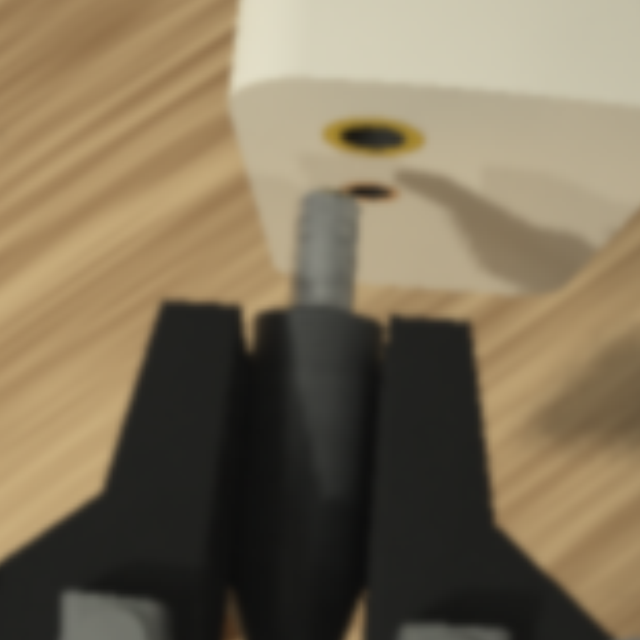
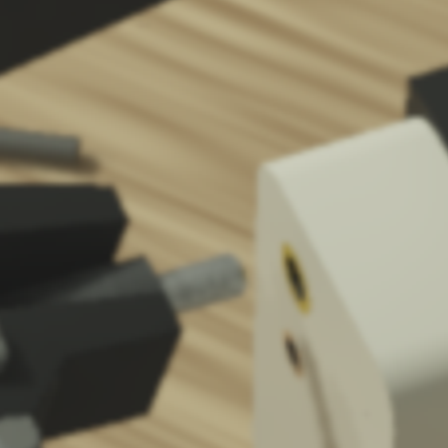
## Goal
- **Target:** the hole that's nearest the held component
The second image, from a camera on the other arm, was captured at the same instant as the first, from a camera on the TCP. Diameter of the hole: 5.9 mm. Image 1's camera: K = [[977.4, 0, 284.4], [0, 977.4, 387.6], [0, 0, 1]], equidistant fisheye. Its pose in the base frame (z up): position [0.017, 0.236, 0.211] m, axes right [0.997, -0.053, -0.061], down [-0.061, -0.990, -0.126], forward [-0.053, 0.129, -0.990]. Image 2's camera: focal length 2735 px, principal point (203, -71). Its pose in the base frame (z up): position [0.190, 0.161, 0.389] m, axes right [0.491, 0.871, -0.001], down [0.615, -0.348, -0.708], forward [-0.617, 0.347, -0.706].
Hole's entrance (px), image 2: (295, 278)
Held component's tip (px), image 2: (241, 272)
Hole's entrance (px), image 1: (373, 137)
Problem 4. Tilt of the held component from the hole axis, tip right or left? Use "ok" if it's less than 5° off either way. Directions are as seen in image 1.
ok
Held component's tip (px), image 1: (328, 196)
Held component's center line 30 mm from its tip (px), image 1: (300, 555)
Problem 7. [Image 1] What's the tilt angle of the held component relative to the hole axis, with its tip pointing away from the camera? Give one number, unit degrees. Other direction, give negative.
1
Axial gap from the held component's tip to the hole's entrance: 6 mm
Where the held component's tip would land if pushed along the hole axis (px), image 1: (333, 136)
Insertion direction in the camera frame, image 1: [0.08, -0.99, 0.12]
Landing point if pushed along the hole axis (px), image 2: (284, 258)
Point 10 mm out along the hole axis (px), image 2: (216, 303)
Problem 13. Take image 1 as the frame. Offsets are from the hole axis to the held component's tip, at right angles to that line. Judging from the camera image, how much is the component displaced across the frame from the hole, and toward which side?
3 mm toward the left
